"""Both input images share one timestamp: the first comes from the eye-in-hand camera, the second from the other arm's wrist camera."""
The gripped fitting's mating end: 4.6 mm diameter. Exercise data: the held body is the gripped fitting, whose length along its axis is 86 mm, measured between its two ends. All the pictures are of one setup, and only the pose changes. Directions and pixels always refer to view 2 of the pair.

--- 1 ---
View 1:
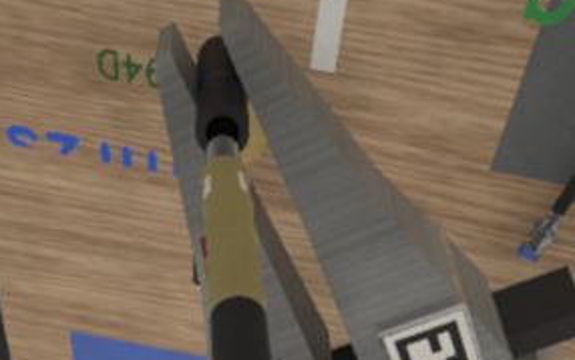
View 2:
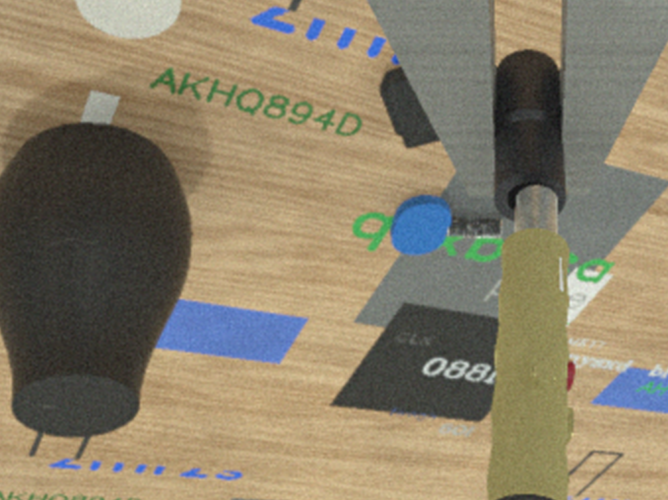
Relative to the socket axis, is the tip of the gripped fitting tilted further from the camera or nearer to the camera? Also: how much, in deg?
Further, 1 degree

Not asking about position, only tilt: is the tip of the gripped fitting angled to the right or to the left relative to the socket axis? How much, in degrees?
Right, 2 degrees

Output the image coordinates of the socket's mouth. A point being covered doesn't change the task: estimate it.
(530, 199)

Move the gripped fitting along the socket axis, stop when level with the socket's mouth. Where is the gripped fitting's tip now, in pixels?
(536, 189)

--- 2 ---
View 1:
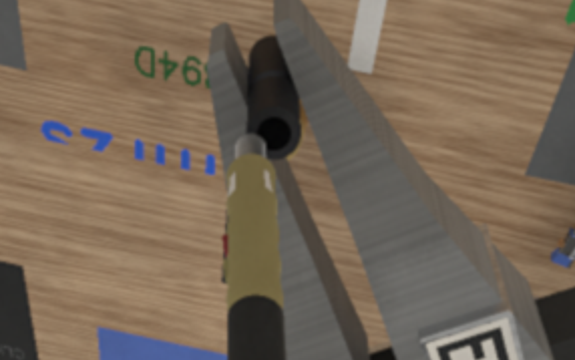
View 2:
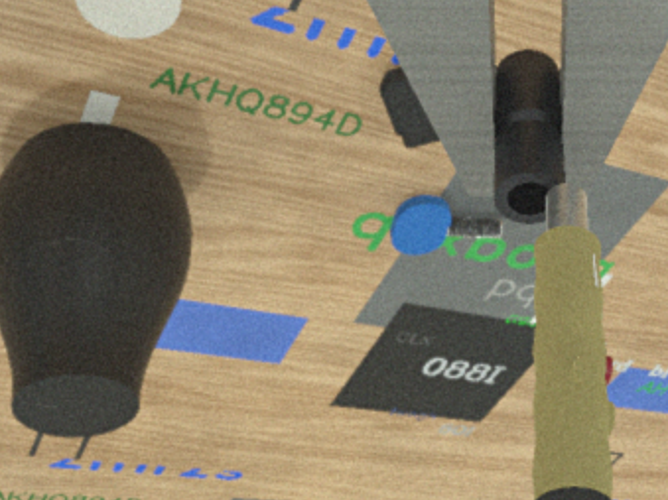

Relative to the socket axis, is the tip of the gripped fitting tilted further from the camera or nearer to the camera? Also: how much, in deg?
Further, 1 degree

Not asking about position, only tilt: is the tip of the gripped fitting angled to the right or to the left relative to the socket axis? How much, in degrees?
Right, 1 degree

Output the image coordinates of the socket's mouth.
(530, 199)

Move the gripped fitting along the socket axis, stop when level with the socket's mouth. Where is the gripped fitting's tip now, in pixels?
(566, 196)

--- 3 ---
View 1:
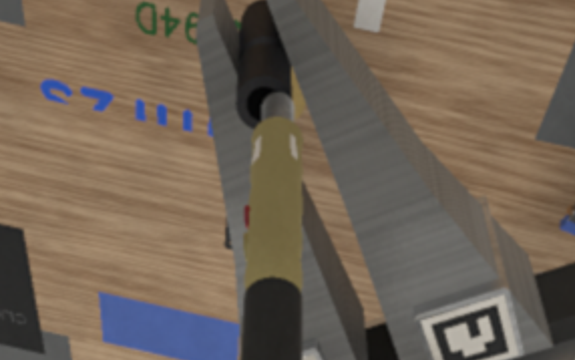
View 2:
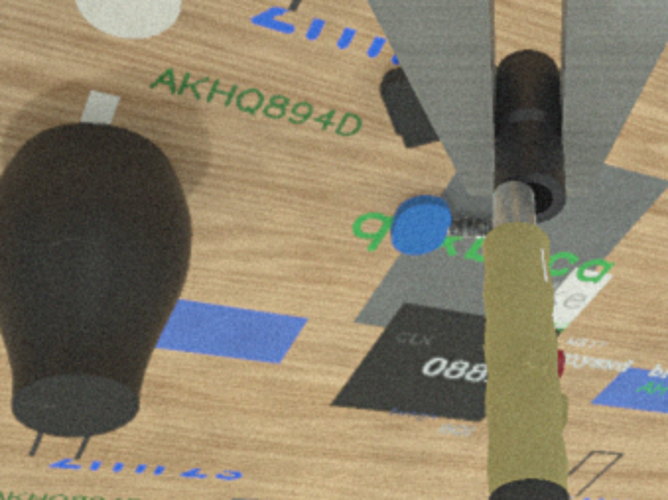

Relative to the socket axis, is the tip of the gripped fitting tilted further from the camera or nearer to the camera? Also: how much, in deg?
Further, 2 degrees

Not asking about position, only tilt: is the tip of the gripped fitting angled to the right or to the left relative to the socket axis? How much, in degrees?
Left, 2 degrees

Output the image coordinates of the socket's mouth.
(530, 199)

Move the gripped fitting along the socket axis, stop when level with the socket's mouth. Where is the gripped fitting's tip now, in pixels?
(513, 193)

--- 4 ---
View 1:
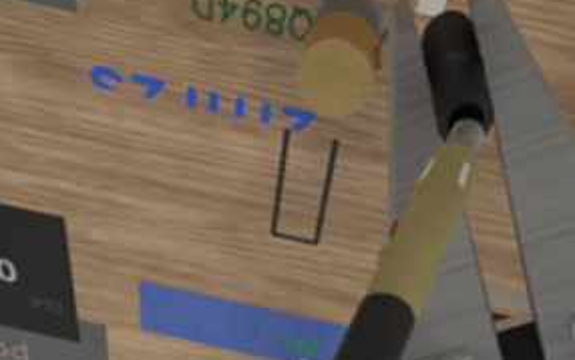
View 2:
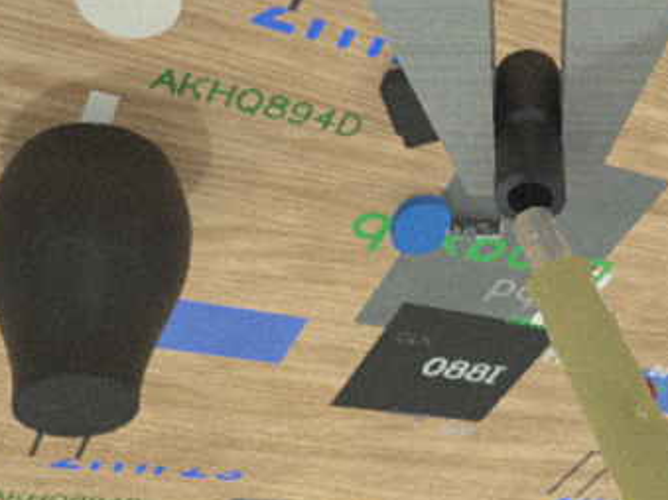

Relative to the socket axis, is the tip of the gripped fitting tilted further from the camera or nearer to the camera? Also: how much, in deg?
Nearer, 9 degrees

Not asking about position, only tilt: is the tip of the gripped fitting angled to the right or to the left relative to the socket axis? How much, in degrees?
Left, 20 degrees

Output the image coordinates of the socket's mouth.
(530, 199)

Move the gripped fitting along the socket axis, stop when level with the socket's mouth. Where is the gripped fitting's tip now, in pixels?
(530, 199)

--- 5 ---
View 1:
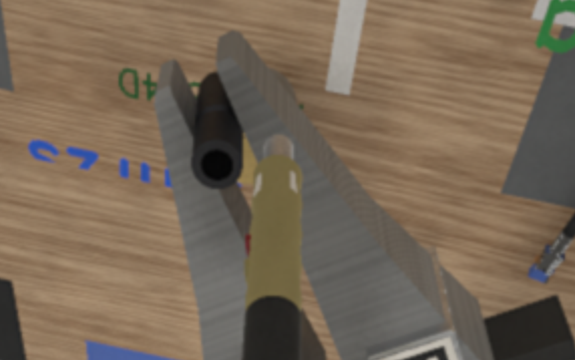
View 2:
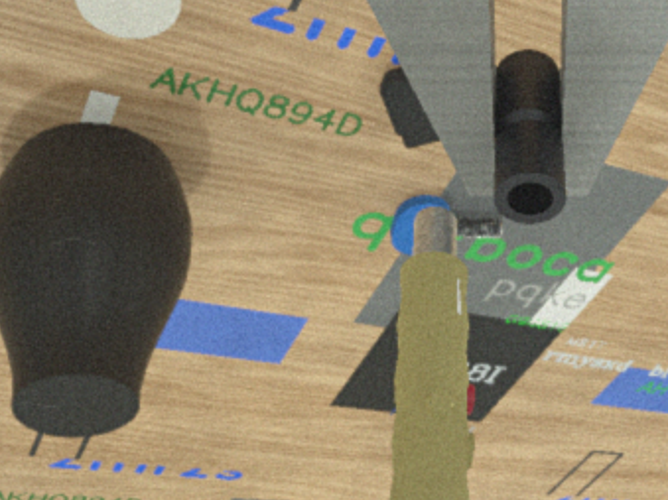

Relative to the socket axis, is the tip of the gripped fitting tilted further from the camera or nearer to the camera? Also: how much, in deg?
0 degrees

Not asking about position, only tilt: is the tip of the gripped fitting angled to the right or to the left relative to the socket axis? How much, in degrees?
Left, 2 degrees

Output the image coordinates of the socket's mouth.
(530, 199)

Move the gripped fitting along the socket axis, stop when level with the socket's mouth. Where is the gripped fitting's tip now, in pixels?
(436, 200)
